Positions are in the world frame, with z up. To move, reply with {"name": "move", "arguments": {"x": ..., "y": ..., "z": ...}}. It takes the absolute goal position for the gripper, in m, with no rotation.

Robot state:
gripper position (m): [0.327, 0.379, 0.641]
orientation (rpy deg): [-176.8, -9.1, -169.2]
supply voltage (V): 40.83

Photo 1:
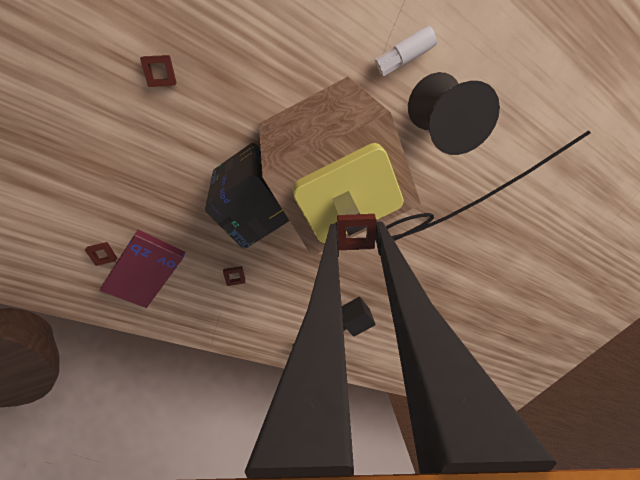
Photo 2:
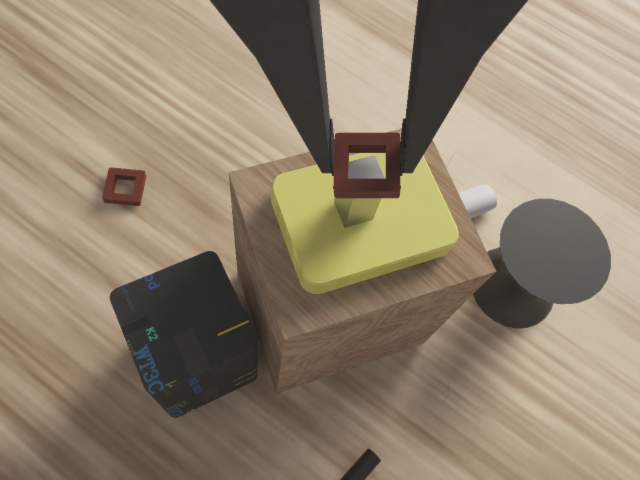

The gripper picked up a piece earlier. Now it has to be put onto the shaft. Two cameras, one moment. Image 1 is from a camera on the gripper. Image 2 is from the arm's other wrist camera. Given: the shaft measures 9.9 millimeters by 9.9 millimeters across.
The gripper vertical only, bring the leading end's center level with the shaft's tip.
{"name": "move", "arguments": {"x": 0.327, "y": 0.379, "z": 0.638}}
